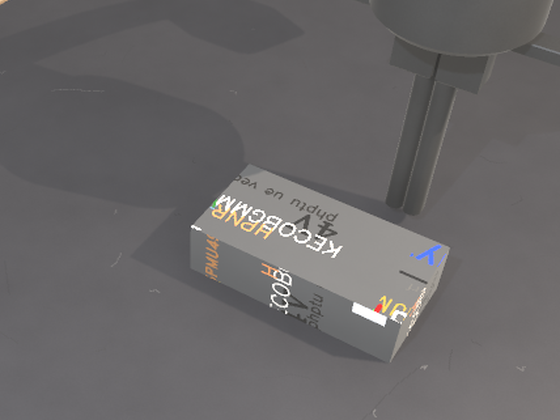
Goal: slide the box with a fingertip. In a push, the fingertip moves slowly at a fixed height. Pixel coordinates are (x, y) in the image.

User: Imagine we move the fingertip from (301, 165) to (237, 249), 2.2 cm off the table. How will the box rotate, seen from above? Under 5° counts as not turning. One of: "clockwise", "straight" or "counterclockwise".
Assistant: counterclockwise
